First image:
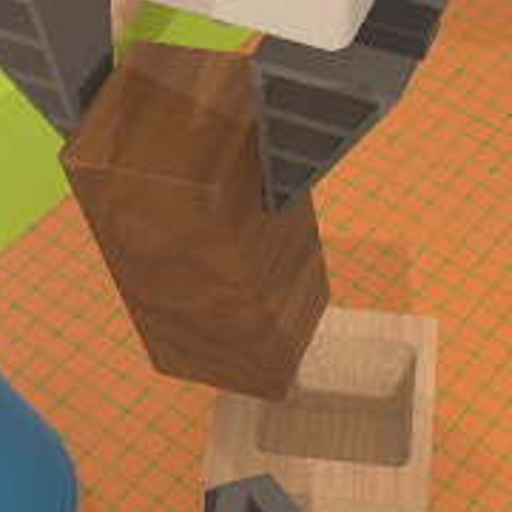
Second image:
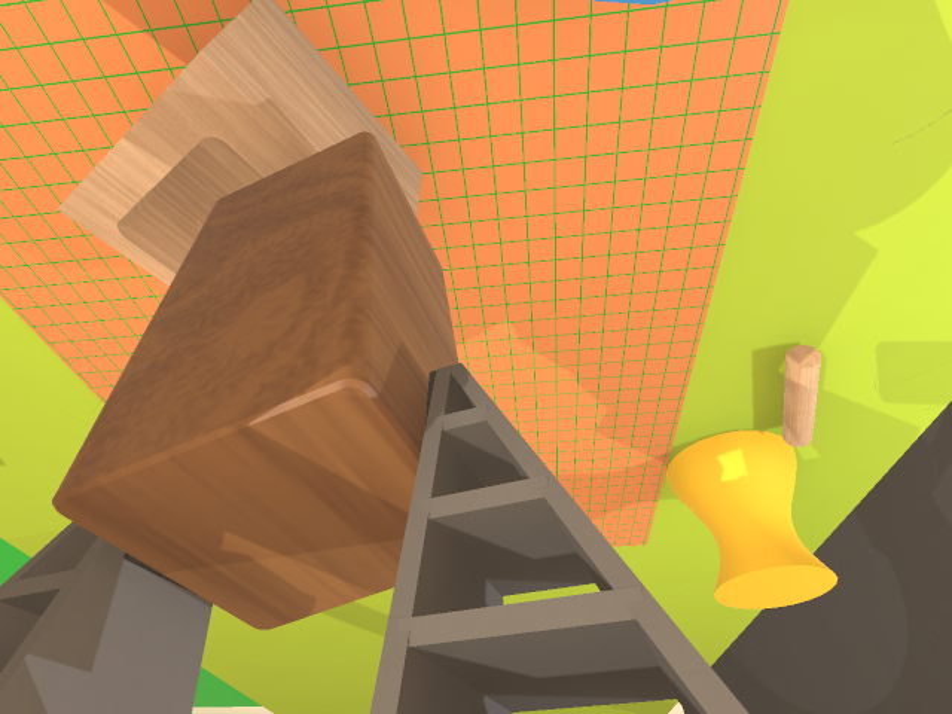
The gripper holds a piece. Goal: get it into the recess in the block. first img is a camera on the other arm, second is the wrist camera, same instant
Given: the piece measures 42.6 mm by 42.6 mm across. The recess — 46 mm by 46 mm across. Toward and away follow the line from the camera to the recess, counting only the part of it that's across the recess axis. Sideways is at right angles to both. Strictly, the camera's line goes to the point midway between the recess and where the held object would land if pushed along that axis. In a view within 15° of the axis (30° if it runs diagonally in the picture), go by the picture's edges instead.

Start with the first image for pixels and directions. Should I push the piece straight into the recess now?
No. Swing the piece's tail end 10.2° right, pivoting on its tip. Turn it 15.1° counterclockwise, as seen from its tail end. Move the piece 29.0 mm right and 15.1 mm toward the camera. Then slide it straight in.
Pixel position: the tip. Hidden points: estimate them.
(243, 331)
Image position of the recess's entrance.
(337, 395)
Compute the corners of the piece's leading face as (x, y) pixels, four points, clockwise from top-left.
(209, 267), (331, 292), (281, 402), (154, 371)
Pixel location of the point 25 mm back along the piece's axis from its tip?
(226, 277)
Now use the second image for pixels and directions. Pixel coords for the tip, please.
(336, 240)
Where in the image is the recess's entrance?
(234, 243)
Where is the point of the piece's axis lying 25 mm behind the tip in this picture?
(330, 293)
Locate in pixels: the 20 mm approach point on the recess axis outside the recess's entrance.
(210, 289)
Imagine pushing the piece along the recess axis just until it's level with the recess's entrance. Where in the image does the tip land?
(343, 219)
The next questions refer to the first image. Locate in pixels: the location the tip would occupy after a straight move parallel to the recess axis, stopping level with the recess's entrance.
(243, 351)
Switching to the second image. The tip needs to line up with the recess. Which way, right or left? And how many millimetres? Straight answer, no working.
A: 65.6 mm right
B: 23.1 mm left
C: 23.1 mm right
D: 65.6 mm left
B
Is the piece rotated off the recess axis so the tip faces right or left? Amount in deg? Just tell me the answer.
Left, 3.2°
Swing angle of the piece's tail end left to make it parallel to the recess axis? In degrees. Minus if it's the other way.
3.2
